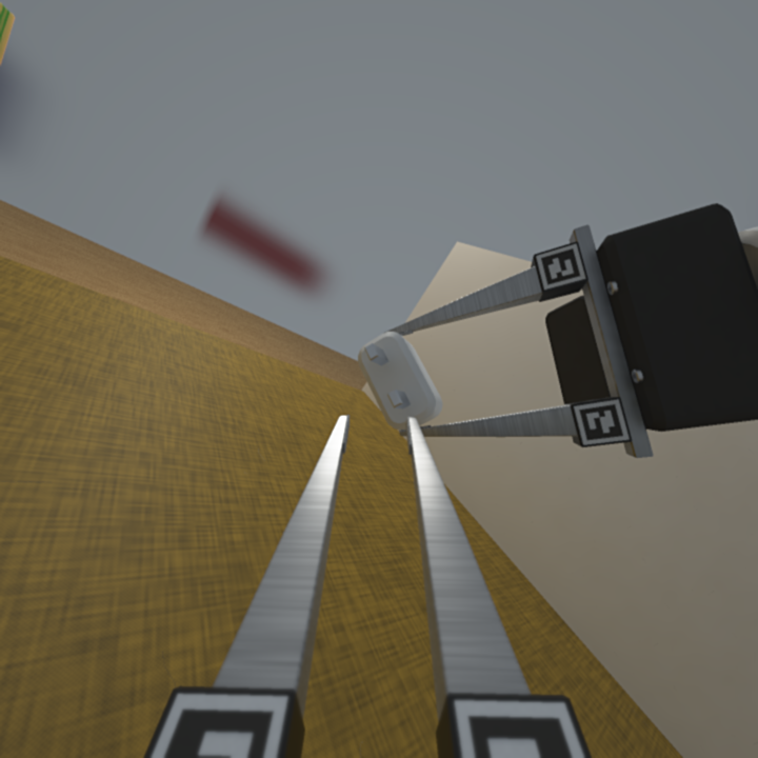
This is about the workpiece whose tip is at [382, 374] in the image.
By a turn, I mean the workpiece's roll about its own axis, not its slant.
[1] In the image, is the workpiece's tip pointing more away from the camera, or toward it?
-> toward

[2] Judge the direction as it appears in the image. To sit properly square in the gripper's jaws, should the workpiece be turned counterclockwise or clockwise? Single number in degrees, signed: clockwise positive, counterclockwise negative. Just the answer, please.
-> 17.5
